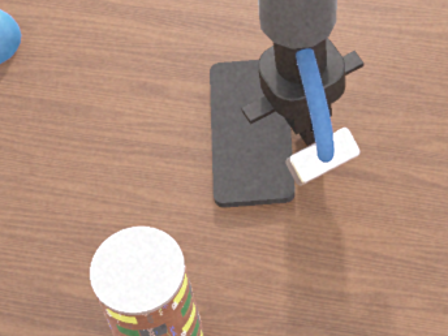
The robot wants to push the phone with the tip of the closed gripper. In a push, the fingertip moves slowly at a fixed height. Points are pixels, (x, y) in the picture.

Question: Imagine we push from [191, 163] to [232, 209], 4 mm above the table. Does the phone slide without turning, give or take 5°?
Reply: No
